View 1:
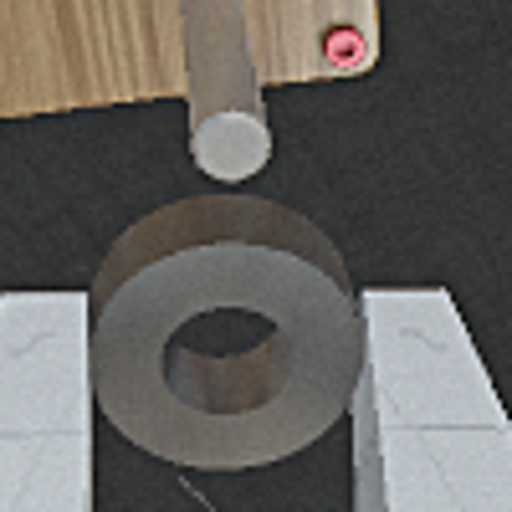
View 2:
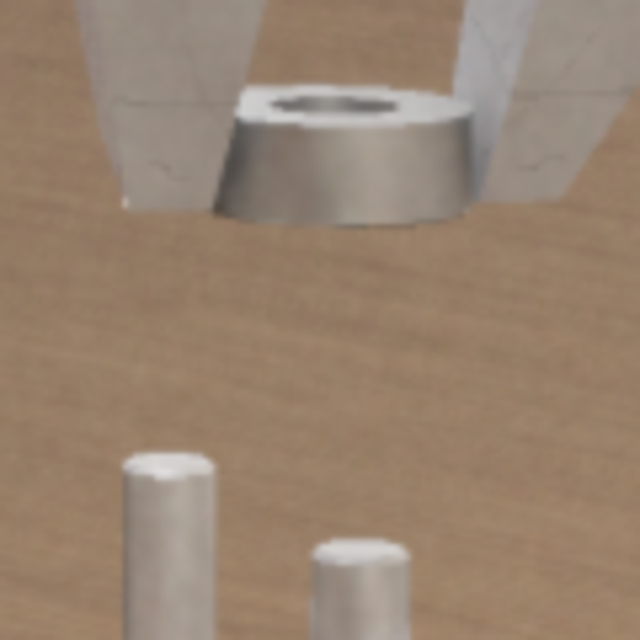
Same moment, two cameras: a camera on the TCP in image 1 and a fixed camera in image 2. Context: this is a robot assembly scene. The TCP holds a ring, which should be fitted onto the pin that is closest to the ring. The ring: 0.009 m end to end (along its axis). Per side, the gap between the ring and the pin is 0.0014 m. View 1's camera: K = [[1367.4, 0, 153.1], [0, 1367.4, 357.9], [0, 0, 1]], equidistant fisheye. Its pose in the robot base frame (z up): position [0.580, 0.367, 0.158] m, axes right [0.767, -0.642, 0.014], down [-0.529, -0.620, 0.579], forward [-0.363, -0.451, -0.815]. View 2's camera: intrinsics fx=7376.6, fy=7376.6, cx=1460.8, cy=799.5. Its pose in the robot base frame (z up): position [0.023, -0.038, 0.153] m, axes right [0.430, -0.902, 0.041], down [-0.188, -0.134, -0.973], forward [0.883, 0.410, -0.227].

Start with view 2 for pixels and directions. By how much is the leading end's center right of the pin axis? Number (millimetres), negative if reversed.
-2.4

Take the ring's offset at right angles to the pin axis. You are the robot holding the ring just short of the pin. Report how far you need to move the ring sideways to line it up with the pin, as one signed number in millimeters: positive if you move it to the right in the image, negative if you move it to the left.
+2.4 mm

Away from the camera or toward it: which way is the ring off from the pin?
toward

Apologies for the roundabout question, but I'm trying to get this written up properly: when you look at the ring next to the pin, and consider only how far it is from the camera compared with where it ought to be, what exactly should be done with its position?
Move it farther from the camera

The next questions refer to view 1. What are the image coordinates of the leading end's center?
(221, 306)

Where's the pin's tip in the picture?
(231, 149)

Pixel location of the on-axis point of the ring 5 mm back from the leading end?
(224, 338)

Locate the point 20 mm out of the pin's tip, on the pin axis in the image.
(244, 243)

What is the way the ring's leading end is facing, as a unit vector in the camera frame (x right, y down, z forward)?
[-0.01, -0.58, 0.82]

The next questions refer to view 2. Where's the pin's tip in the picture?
(360, 548)

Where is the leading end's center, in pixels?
(334, 207)

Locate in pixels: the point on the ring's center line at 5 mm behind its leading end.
(334, 148)

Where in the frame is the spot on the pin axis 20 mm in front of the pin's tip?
(362, 318)

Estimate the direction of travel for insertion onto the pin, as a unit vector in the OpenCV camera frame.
[-0.04, 0.97, 0.23]

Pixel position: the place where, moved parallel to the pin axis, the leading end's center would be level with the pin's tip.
(331, 551)

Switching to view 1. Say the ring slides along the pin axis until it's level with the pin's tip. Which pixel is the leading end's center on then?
(206, 155)
